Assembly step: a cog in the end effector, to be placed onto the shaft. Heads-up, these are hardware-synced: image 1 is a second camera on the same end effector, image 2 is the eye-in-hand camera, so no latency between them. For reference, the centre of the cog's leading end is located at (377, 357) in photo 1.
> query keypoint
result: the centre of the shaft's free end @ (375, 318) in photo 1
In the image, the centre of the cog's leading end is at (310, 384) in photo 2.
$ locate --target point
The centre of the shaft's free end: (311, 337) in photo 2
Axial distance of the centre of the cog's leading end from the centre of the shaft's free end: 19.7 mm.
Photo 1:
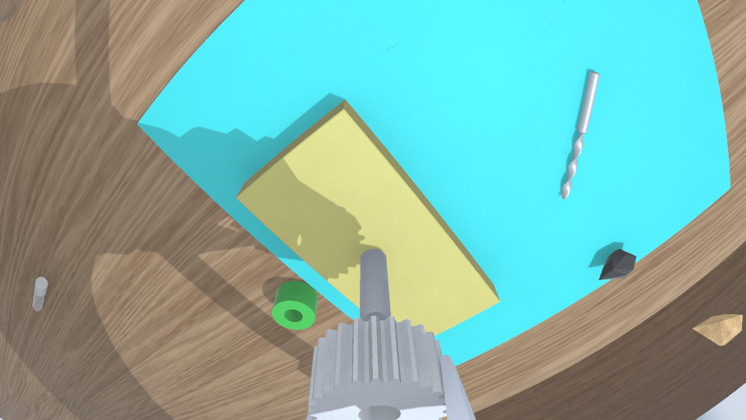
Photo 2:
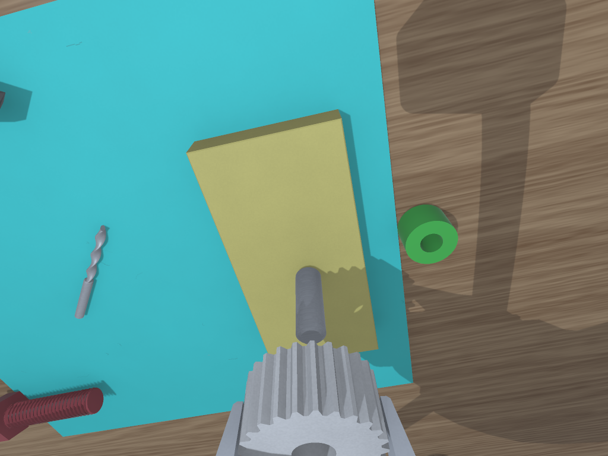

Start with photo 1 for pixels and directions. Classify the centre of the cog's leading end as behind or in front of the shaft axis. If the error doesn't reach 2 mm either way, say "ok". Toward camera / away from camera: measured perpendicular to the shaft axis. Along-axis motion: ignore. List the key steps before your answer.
Photo 1: leading end at (377, 357), shaft at (375, 318)
Photo 2: leading end at (310, 384), shaft at (311, 337)
Let g be the gap along the axis, d the offset away from photo 1's camera, and s the offset to the right in photo 1
s ≈ 0.2 mm
In photo 1 it looks 13.8 mm out along the axis: 0.75 g + 0.66 d = 13.8
In photo 2 it looks 15.6 mm out along the axis: 0.75 g - 0.59 d - 0.29 s = 15.6
Solving: g = 19.7 mm, d = -1.5 mm
=> ok
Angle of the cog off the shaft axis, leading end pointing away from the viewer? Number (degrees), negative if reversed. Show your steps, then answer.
Leading end at (377, 357)
20 mm back along its center line: (379, 406)
If it were straight, that would be at (379, 406)
The difference has a component of 0.0 px away from the viewer
At about 1.42 px/mm, that's 0.0 / 1.42 = 0.0 mm
Its rear end leans asin(0.0 / 20) = 0° that way
=> 0
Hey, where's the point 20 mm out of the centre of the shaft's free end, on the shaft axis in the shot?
(376, 360)
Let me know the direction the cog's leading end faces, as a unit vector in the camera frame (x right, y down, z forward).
[-0.02, -0.53, 0.85]
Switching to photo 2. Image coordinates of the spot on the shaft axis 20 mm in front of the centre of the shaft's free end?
(313, 382)
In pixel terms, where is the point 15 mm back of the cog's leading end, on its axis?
(312, 426)
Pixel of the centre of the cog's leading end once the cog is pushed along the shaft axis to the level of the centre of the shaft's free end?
(309, 339)
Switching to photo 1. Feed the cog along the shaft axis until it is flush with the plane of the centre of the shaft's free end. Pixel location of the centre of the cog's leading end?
(375, 316)
